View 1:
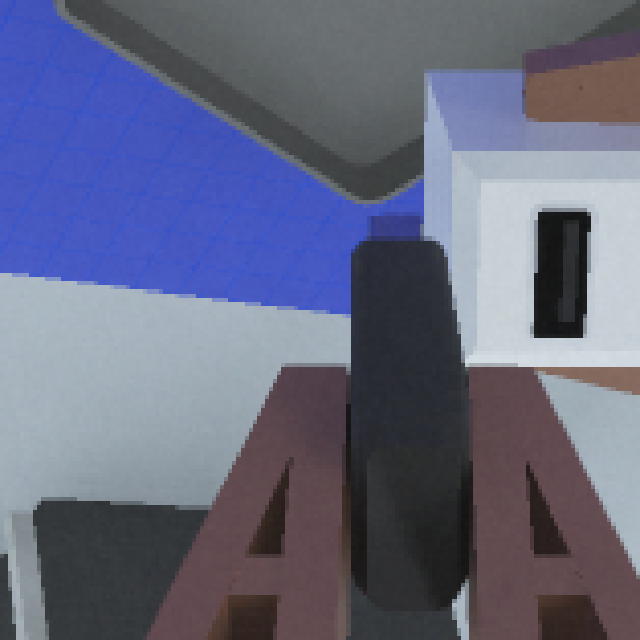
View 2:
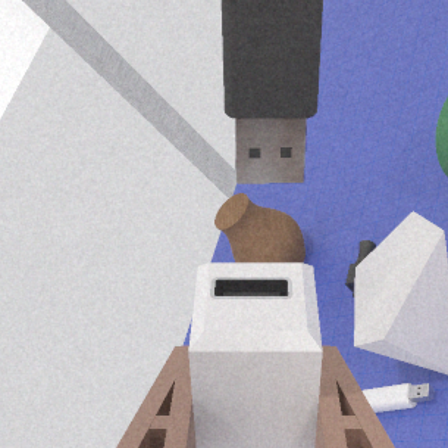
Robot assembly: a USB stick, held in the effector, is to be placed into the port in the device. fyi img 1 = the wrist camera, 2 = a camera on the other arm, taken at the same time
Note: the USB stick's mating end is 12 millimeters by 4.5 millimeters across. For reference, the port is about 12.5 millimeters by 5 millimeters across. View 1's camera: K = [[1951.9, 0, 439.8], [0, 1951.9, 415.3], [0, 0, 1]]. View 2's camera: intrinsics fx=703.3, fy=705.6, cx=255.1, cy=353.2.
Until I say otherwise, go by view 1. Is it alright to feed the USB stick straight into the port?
No. Shift the USB stick 14 mm to the right and 8 mm further from the camera. Then guide it straight in.
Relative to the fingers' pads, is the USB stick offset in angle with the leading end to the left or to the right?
left
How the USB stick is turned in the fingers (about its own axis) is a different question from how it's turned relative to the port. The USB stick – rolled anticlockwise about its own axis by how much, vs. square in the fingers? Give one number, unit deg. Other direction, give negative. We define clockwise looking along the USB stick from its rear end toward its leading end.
0
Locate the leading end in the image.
(395, 281)
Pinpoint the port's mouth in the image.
(561, 275)
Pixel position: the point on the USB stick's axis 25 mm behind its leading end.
(402, 383)
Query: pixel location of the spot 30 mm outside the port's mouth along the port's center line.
(612, 388)
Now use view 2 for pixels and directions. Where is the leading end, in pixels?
(269, 178)
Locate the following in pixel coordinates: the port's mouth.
(251, 288)
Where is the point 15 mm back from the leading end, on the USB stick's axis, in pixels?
(270, 92)
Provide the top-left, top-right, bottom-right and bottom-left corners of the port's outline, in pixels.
(215, 279), (287, 279), (288, 296), (214, 296)
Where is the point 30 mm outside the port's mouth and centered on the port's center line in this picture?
(250, 114)
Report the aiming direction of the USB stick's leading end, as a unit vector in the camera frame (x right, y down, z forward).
[0.00, 0.78, 0.63]
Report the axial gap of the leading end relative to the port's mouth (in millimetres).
12
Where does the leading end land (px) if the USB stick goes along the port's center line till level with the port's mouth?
(268, 238)
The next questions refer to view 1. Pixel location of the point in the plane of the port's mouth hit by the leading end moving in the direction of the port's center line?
(388, 242)
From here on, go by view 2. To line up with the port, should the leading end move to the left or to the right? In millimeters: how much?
3 mm left
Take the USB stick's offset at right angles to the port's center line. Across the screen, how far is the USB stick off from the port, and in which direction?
3 mm to the right
